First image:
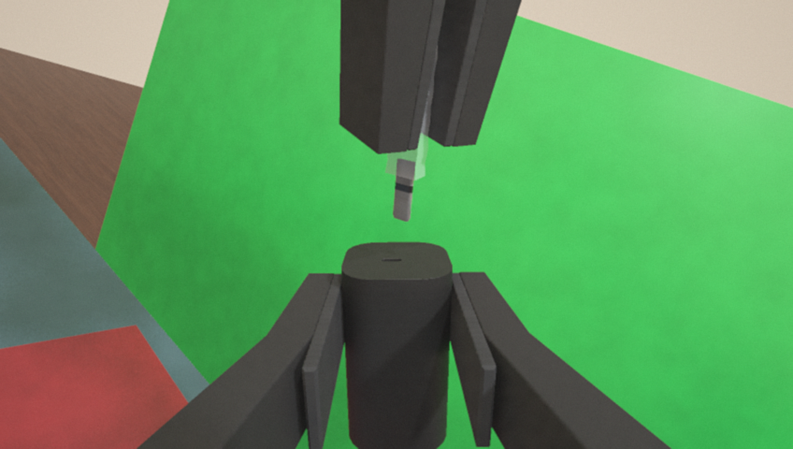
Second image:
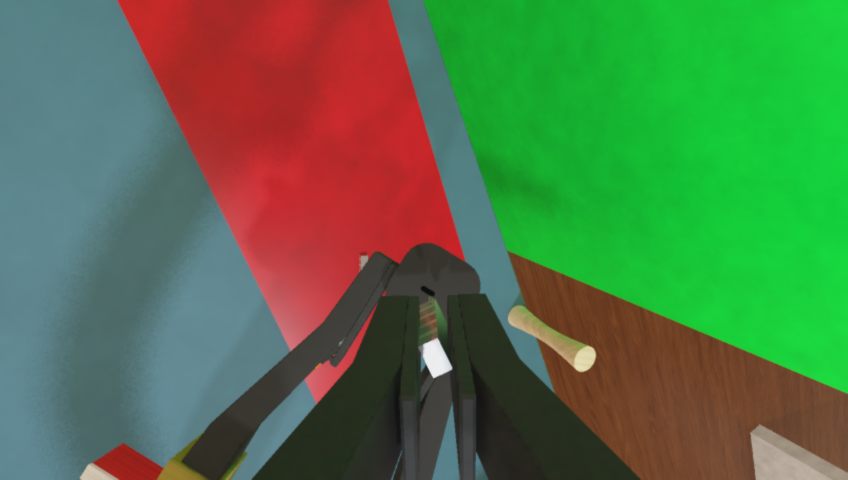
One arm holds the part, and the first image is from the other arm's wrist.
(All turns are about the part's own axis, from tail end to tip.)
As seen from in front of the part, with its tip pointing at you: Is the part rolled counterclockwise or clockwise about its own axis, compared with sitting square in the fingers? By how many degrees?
24° clockwise
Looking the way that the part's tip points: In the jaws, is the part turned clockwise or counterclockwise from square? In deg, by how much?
24° counterclockwise
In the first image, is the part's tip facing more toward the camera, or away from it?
Away
